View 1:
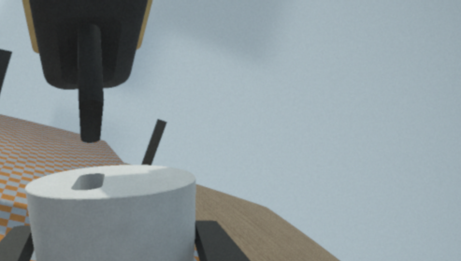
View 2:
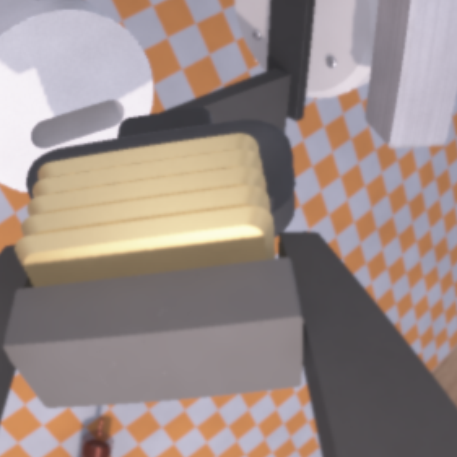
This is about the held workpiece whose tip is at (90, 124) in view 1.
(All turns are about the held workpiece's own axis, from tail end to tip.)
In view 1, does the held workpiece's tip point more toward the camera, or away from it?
toward
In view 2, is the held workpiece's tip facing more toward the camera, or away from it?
away
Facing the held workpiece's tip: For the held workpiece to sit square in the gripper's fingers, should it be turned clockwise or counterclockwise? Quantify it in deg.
7° counterclockwise
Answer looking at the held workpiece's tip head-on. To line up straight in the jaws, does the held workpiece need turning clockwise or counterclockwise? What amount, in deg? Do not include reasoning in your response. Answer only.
7° counterclockwise
